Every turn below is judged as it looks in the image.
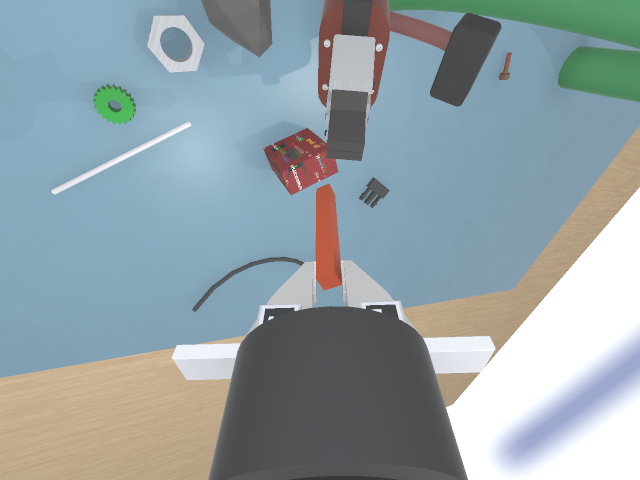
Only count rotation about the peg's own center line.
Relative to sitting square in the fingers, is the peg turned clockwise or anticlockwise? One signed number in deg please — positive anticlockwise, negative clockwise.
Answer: 22
